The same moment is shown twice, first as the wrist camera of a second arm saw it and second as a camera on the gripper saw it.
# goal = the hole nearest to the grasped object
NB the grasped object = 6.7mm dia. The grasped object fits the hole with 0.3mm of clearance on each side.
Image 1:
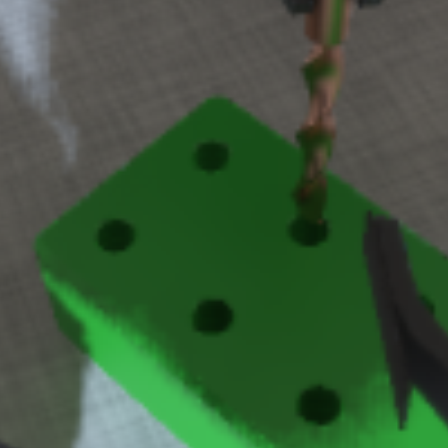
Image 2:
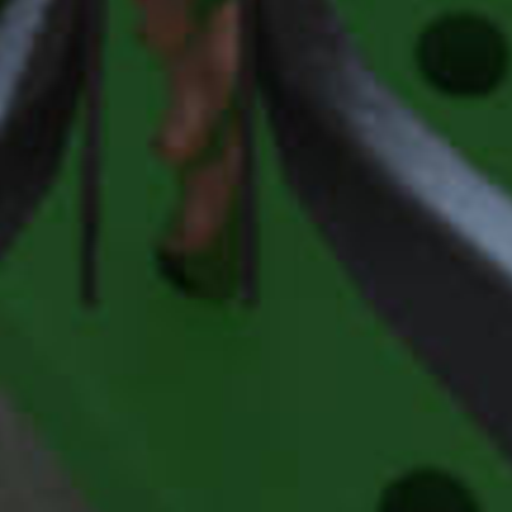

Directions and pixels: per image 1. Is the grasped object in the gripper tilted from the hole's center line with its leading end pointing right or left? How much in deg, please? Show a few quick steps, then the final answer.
Leading end at [306, 209]
50 mm back along its center line: [327, 18]
If it were straight, that would be at [314, 15]
The difference has a component of 13.6 px right
At about 6.7 px/mm, that's 13.6 / 6.7 = 2.0 mm
Its tail end leans asin(2.0 / 50) = 2° that way, so its leading end points left
Final answer: 2° left
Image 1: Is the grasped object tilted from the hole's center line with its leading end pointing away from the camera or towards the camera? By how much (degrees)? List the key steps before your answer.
If it were straight, the grasped object would be seen about 35° from end-on
It's seen about 35° from end-on
Its tail end leans 35 - 35 = 0°
Final answer: 0°
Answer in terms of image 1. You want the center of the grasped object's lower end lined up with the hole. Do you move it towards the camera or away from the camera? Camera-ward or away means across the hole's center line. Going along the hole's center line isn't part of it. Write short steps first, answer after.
Image 1: leading end at [306, 209], hole at [308, 228]
Image 2: leading end at [206, 265], hole at [204, 248]
Let g be the gap along the axis, d the offset away from image 1's camera, and s the offset to the right in image 1
s ≈ -0.5 mm
In image 1 it looks 3.4 mm out along the axis: 0.57 g + 0.82 d = 3.4
In image 2 it looks -1.2 mm out along the axis: 0.34 g - 0.92 d + 0.17 s = -1.2
Solving: g = 2.8 mm, d = 2.2 mm
Final answer: Towards
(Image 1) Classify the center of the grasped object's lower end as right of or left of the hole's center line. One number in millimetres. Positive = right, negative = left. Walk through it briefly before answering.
Leading end at [306, 209], hole at [308, 228]
Gap along the axis ≈ 2.7 mm
Pushed straight in, it lands at [306, 218]
Its miss has a component of 2.9 px left
Scale that way ≈ 5.42 px/mm
Offset = 2.9 / 5.42 = 0.5 mm
Final answer: -0.5
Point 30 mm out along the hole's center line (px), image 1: [313, 124]
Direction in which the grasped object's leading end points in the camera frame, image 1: [0.03, 0.56, 0.83]
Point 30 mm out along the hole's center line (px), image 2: [207, 87]
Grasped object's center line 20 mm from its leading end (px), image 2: [196, 158]
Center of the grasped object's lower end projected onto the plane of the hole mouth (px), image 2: [205, 277]
